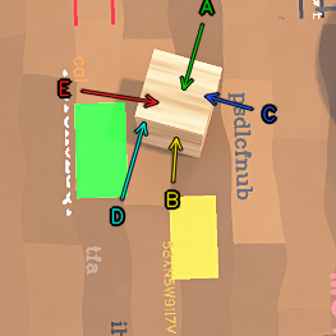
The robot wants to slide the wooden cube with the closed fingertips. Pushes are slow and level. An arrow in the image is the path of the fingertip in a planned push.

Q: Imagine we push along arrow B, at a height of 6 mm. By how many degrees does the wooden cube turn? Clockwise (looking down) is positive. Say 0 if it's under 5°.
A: 0

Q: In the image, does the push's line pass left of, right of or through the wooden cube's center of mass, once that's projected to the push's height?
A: Through it

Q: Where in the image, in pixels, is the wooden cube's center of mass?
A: (178, 107)

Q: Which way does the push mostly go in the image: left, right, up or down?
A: up

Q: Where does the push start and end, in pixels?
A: From (173, 181) to (176, 138)
